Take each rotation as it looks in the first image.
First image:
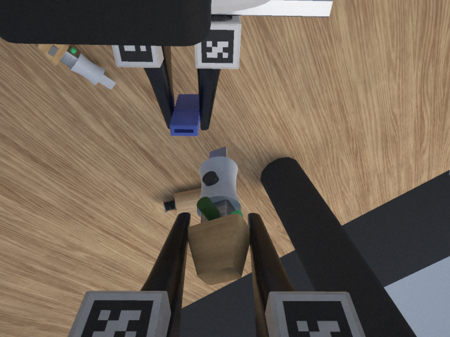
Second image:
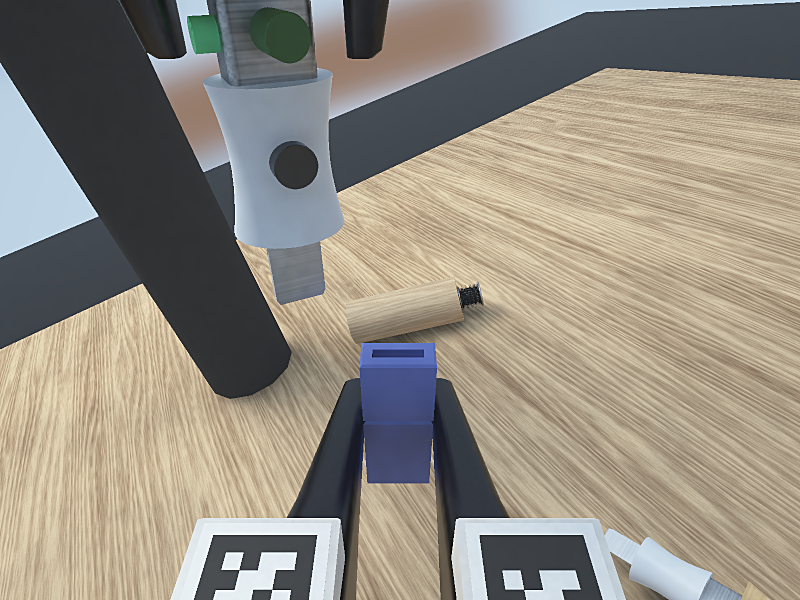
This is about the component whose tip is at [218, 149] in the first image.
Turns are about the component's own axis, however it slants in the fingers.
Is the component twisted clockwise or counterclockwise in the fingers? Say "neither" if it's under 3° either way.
Counterclockwise
